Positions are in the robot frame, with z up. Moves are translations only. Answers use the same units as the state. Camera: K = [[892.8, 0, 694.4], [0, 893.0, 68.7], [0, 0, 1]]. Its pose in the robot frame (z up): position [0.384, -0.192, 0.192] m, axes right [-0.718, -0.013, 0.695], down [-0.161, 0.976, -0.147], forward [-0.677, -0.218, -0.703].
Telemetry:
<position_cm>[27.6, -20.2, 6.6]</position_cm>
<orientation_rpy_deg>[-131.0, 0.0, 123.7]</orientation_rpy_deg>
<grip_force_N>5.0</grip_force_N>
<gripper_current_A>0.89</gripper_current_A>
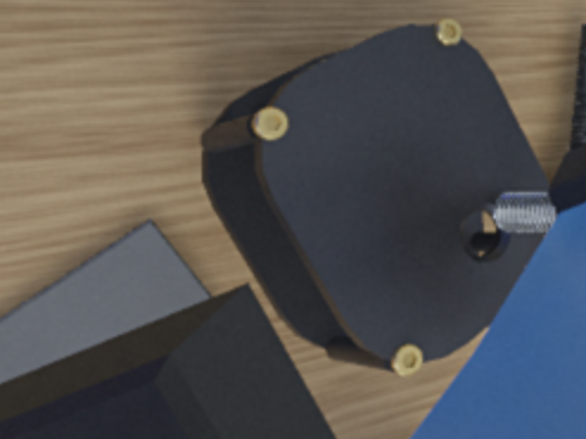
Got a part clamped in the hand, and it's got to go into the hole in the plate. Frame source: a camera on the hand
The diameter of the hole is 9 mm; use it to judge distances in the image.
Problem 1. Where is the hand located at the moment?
[27.6, -20.2, 6.6]

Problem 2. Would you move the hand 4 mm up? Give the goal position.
[27.6, -20.2, 7.0]

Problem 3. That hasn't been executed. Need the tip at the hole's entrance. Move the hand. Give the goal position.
[27.9, -19.8, 6.3]
